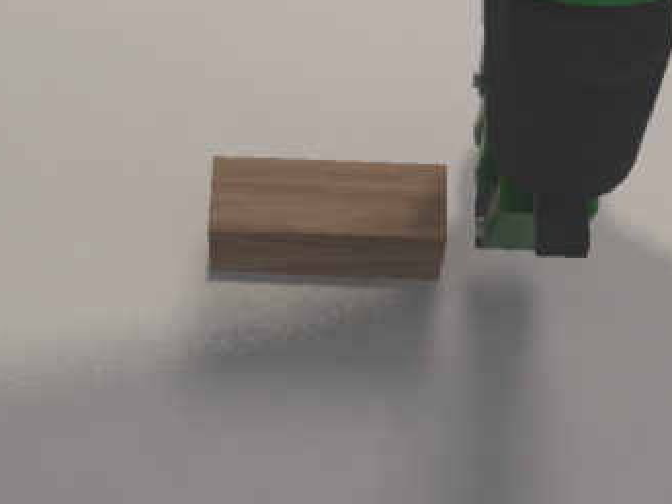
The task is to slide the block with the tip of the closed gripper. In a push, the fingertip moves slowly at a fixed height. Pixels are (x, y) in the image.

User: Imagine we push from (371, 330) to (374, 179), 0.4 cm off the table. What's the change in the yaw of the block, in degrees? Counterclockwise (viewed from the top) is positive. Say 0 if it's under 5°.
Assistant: 58
